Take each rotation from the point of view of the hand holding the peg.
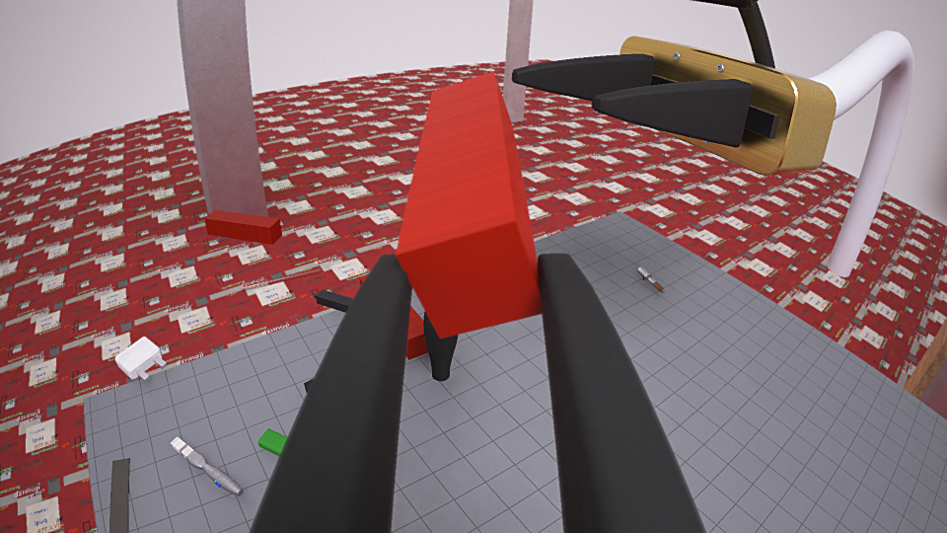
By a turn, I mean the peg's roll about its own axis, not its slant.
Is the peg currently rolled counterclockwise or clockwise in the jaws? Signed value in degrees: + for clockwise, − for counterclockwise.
-18
